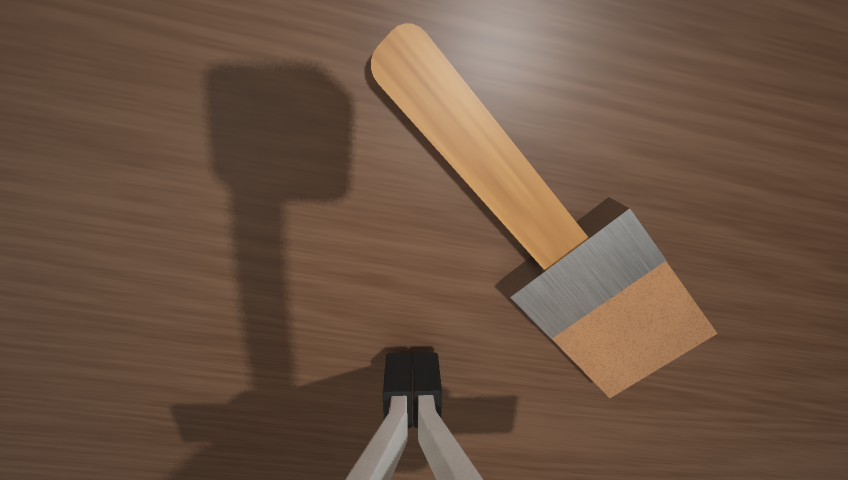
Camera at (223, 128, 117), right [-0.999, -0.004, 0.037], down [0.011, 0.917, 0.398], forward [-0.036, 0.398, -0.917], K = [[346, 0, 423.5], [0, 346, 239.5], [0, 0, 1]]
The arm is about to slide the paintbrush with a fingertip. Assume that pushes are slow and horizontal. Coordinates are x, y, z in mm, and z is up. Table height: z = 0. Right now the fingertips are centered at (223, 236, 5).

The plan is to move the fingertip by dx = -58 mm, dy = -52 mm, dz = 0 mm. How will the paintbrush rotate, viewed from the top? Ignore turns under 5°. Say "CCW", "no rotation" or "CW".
no rotation

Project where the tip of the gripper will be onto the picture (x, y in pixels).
(570, 255)

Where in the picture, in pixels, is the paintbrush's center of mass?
(569, 259)

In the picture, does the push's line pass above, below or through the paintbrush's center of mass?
Through it
